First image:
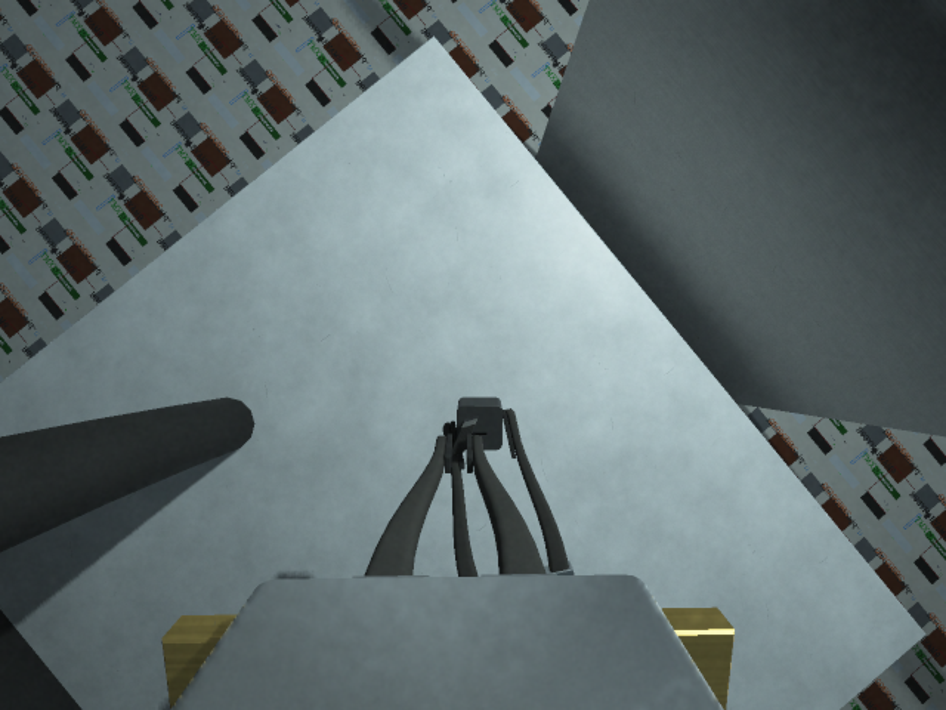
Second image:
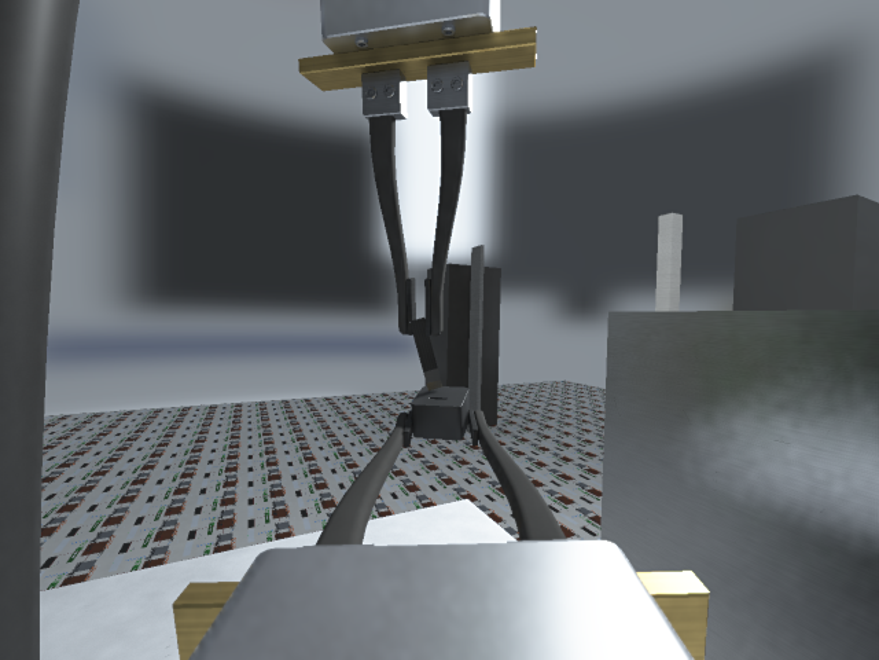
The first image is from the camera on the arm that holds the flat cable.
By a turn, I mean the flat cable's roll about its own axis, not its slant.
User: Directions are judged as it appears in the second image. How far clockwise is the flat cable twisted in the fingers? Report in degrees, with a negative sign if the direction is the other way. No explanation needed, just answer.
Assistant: -23
